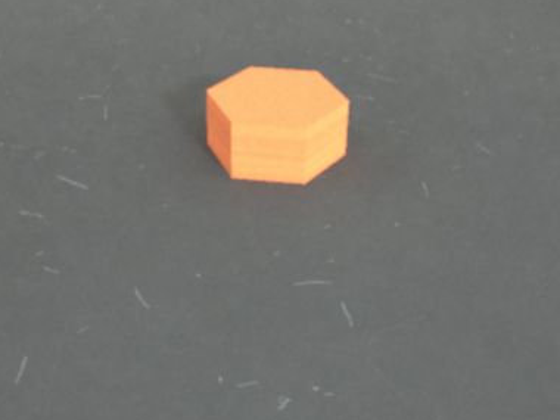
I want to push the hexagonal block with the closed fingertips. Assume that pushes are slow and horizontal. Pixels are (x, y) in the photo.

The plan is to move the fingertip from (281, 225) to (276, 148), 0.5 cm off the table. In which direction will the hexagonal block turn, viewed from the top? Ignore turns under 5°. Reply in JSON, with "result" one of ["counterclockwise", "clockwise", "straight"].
{"result": "straight"}
